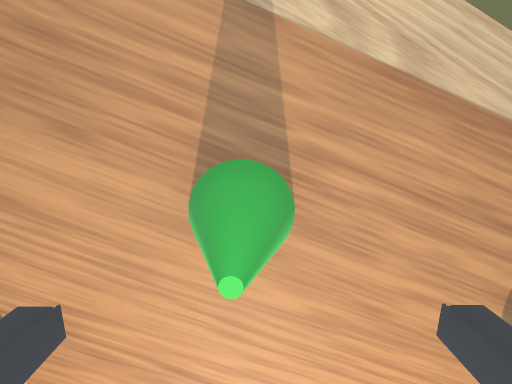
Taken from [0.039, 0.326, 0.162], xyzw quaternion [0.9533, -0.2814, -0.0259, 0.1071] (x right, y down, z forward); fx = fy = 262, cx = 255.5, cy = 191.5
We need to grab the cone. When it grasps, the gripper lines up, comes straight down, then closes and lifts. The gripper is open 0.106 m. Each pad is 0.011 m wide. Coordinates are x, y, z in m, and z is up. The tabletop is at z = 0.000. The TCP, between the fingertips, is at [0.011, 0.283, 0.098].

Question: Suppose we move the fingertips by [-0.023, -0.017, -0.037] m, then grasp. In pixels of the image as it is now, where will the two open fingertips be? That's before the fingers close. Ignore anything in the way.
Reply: [109, 314] and [348, 313]

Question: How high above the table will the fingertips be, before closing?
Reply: 0.061 m

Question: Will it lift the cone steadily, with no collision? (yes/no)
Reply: no

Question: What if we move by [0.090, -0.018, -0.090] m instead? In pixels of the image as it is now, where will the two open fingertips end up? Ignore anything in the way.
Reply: [307, 164] and [484, 164]

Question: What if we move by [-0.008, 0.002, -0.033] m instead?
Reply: [104, 269] and [363, 269]

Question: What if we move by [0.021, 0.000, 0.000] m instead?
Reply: [122, 284] and [507, 283]

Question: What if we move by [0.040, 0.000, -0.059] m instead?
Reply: [212, 196] and [430, 196]

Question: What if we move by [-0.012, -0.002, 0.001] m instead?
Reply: [34, 349] and [405, 347]

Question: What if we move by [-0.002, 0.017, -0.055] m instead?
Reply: [117, 215] and [341, 215]

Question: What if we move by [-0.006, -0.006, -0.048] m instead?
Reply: [136, 264] and [363, 264]
